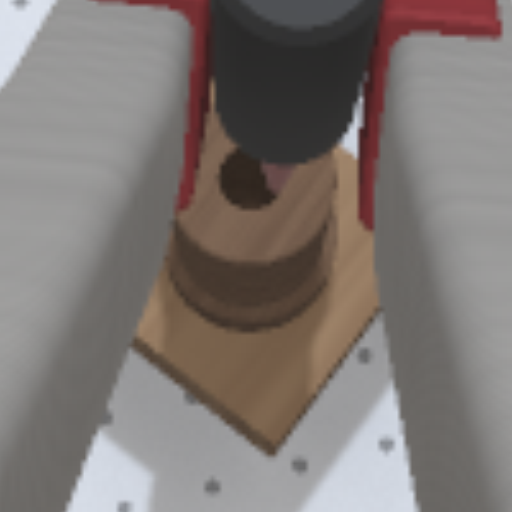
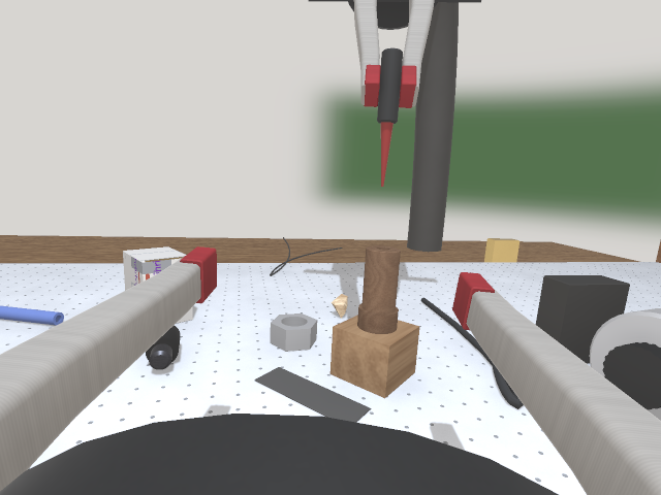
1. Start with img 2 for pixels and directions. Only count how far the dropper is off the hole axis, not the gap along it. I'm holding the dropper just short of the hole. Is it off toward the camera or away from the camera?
It's off away from the camera.
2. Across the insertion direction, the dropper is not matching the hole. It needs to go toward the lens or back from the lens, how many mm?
Toward the lens, 8.0 mm.
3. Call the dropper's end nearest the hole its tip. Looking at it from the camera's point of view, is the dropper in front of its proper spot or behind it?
behind
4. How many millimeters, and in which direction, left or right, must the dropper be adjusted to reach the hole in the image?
3.6 mm, right
